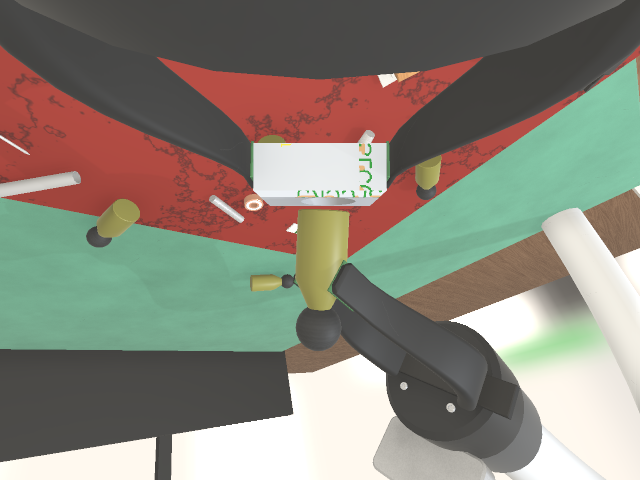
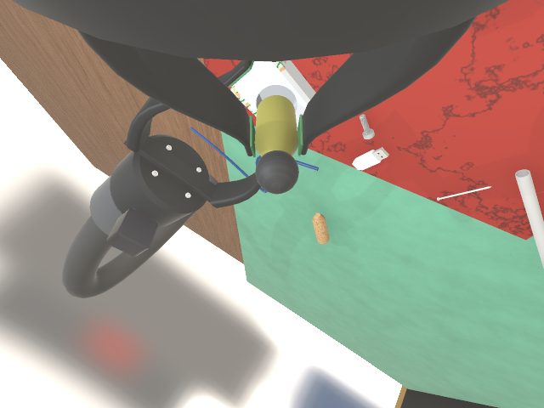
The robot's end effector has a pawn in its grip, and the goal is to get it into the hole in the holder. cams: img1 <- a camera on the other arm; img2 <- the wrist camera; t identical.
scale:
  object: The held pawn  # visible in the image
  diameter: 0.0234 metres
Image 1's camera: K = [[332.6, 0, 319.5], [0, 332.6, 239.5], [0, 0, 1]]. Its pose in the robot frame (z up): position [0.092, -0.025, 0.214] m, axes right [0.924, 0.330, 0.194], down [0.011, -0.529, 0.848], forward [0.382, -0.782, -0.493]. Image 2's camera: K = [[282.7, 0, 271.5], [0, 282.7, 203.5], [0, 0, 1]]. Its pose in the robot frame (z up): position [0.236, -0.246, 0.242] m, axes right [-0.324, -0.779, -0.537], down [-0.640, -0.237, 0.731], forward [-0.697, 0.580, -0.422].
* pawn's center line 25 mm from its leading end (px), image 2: (276, 137)
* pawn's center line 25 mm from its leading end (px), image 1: (321, 265)
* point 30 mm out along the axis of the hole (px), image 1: (328, 267)
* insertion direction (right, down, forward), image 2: [0.07, -0.75, 0.66]
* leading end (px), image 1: (323, 211)
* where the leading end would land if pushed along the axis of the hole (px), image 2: (276, 109)
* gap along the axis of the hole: 4.5 mm
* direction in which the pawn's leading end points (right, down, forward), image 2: [0.00, -0.75, 0.66]
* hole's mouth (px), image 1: (328, 201)
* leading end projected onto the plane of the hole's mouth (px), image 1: (323, 201)
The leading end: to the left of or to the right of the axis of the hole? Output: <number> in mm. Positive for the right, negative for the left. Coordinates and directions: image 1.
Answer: -2.0
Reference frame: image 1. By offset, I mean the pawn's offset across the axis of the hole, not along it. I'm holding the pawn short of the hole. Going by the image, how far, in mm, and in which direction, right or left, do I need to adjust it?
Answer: 2.0 mm, right
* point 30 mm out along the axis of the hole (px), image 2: (273, 133)
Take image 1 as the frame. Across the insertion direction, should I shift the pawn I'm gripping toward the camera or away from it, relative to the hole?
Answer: I should shift it away from the camera.
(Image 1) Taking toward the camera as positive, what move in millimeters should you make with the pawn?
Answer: -1.9 mm
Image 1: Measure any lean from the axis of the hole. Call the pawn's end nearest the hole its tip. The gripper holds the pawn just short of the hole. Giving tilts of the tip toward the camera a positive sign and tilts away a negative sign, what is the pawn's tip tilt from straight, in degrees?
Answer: +3.1°
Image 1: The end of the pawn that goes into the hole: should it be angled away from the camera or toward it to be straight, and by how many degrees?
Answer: Away from the camera, 3.1°
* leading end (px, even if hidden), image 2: (275, 113)
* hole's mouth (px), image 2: (276, 104)
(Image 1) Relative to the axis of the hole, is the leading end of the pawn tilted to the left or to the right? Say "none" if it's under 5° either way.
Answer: none
